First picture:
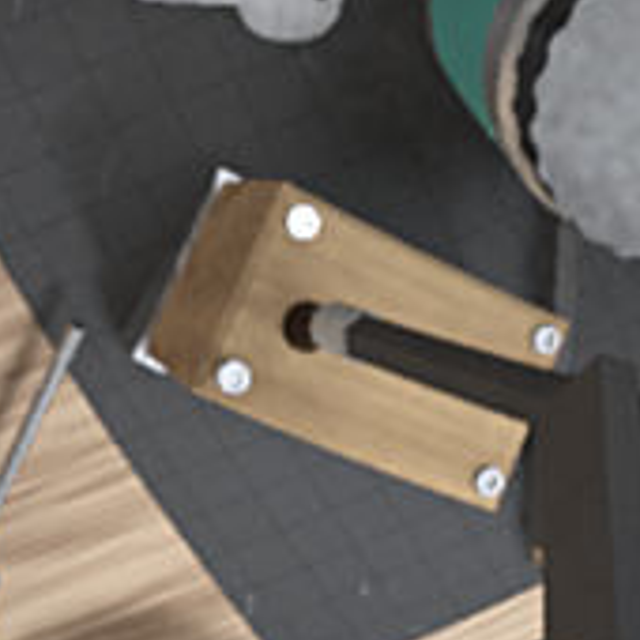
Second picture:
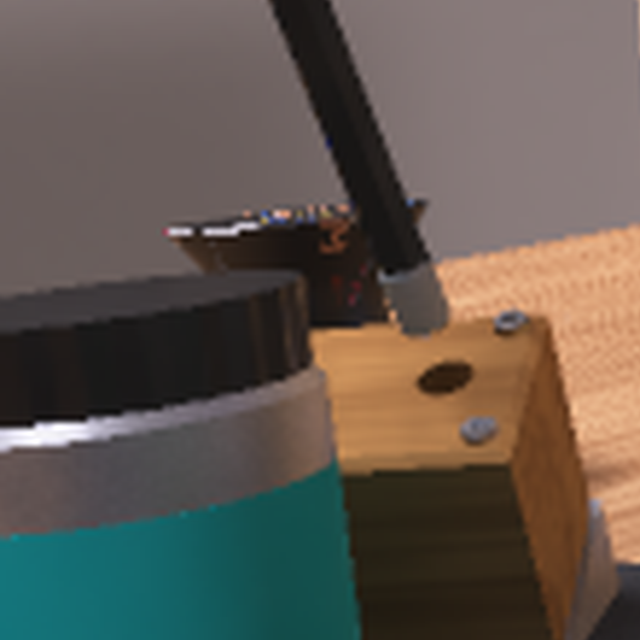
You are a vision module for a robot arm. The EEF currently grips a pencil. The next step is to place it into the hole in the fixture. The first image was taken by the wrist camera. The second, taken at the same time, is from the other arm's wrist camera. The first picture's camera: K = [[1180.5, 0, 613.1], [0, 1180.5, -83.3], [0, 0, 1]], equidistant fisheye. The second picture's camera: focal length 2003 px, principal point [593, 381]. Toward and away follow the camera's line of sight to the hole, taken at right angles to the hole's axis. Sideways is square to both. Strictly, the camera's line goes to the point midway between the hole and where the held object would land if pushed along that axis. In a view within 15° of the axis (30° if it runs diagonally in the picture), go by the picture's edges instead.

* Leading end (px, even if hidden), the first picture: [332, 326]
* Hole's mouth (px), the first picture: [307, 326]
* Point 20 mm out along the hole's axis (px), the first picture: [345, 340]
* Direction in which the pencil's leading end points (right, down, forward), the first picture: [-0.63, 0.13, 0.76]
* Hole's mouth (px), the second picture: [445, 378]
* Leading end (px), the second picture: [427, 325]
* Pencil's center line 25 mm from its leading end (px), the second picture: [377, 198]
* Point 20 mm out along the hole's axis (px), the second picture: [418, 279]
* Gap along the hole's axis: 11.9 mm
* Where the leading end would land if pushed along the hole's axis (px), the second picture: [443, 383]
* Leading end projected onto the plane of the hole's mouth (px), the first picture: [310, 318]
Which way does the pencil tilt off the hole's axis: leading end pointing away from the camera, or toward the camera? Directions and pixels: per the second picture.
Toward
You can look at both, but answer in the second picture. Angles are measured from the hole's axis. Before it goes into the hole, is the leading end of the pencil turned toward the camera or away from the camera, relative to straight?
toward
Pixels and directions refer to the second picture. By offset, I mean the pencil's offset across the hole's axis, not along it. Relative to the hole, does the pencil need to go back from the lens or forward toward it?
Back from the lens, 1.5 mm.
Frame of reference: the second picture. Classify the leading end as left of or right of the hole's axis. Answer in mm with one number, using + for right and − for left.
-0.6
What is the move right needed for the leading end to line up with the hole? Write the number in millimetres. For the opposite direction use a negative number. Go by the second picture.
+0.6
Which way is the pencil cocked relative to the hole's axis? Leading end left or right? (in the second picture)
Right
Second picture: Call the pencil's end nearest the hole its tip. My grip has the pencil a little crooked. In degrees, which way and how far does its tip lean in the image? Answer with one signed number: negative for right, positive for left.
-6°
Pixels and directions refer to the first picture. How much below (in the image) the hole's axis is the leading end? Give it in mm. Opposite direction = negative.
-1.6
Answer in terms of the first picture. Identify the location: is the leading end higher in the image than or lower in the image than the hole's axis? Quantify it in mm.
Higher, 1.6 mm
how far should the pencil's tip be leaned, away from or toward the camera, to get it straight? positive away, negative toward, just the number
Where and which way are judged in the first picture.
+6°
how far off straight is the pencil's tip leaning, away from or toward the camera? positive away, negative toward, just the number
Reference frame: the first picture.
-6°
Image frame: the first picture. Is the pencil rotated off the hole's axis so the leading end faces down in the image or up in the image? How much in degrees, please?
Up, 1°
